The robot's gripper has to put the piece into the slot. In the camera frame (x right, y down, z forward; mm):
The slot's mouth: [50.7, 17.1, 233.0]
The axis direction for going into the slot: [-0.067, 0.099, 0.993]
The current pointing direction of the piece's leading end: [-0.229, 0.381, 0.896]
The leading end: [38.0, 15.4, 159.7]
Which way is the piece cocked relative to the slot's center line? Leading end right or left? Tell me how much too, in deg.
10° left
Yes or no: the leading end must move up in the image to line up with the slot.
yes
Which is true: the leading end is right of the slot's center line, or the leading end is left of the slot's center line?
left
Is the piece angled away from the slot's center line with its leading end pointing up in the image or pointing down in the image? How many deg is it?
17° down
